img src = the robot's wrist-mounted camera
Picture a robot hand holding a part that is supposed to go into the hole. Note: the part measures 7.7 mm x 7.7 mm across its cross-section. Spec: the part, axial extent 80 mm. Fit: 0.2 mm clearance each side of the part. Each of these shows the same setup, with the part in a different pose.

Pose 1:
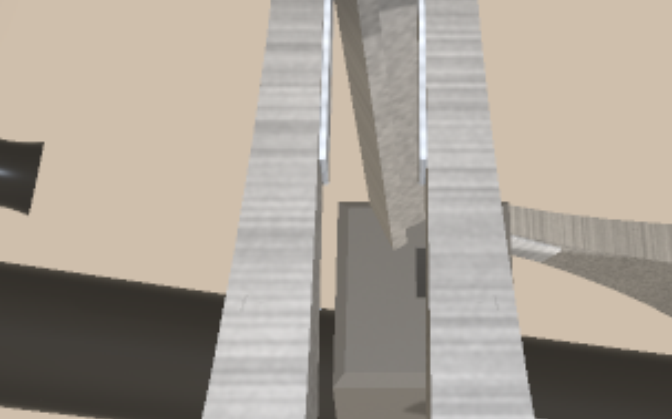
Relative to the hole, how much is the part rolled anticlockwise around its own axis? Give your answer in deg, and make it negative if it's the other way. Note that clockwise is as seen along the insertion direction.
26
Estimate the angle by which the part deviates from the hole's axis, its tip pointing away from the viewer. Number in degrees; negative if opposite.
0
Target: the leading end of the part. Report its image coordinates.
(406, 216)

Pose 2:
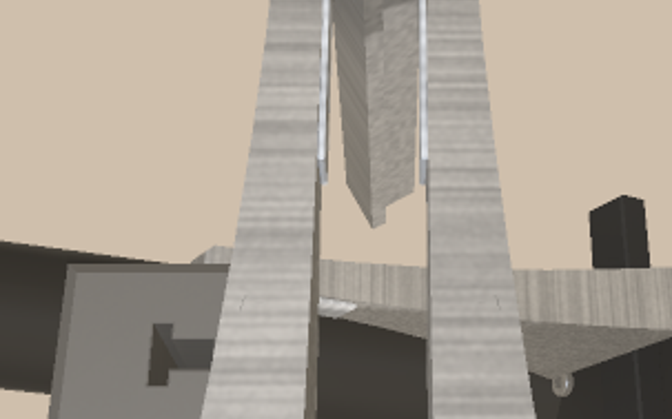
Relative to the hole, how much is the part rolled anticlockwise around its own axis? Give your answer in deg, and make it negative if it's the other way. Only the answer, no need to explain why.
29
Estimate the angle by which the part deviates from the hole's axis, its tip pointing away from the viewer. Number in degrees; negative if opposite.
0
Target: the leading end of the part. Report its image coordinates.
(383, 194)

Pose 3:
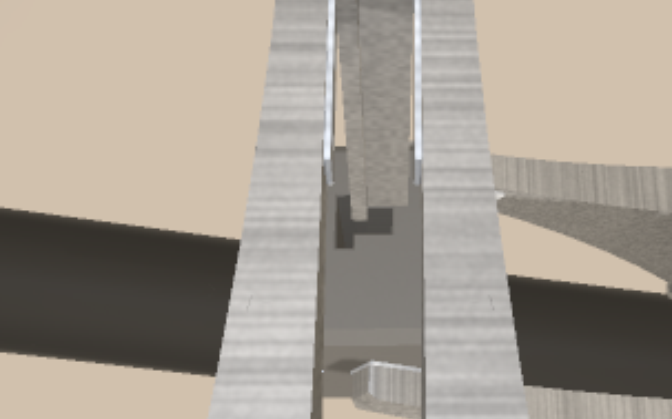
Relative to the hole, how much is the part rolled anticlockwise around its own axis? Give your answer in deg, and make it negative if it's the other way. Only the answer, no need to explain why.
0
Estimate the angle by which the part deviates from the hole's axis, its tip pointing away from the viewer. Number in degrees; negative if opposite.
1
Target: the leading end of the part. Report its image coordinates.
(380, 194)

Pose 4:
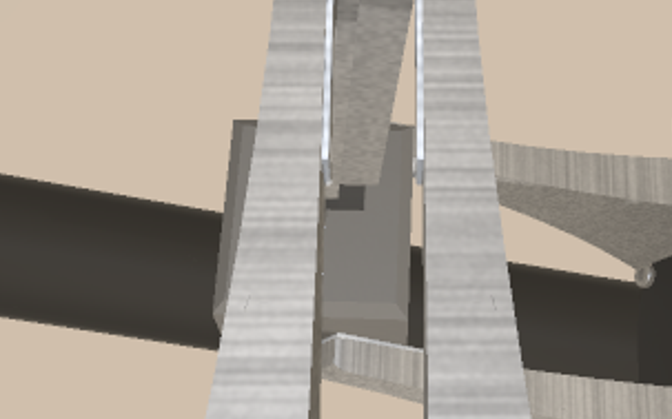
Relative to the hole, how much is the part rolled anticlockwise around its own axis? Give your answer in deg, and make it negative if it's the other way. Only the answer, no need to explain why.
2
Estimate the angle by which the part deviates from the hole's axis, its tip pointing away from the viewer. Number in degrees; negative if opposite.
4
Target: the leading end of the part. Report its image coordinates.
(350, 173)

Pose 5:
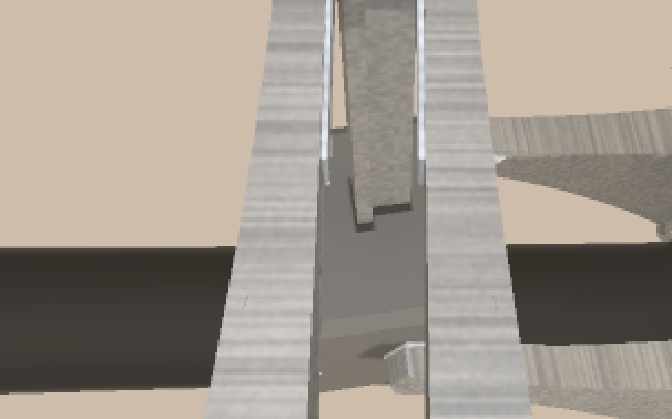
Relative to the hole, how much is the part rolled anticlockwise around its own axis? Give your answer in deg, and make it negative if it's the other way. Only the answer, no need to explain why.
0
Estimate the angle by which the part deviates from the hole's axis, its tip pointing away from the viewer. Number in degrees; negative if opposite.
0
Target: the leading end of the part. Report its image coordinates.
(381, 194)

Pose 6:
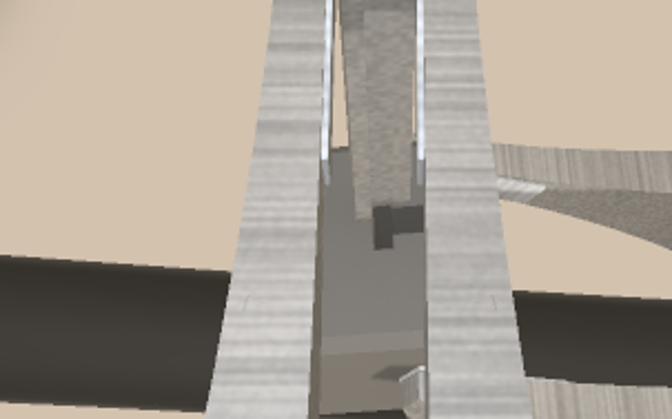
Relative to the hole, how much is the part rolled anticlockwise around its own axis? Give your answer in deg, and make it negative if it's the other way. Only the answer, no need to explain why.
4
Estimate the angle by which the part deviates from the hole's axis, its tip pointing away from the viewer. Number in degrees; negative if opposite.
3
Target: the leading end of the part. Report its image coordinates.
(381, 194)

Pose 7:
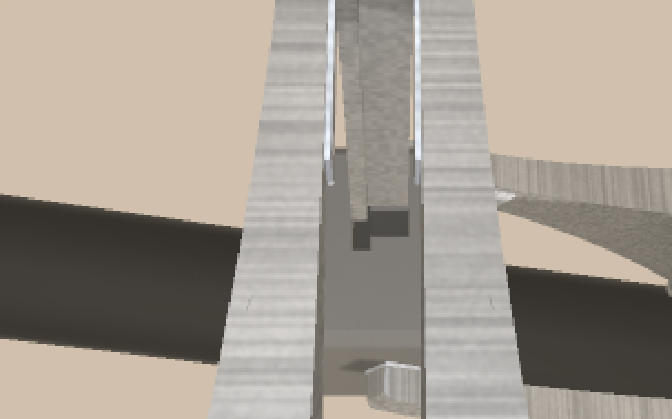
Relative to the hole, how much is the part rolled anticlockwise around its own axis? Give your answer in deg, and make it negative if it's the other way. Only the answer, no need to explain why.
0
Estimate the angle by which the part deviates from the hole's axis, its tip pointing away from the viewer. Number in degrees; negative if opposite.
0
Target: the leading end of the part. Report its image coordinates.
(380, 194)

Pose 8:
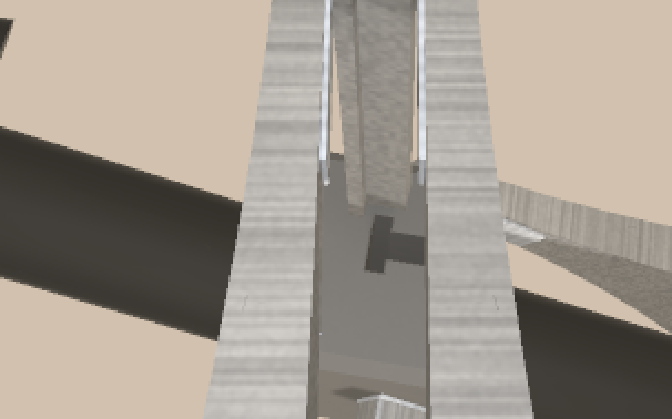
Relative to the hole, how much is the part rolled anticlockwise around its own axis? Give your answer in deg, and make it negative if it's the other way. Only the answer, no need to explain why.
-1
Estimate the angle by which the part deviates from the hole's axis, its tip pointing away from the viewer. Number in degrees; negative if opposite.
0
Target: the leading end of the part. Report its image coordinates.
(381, 194)
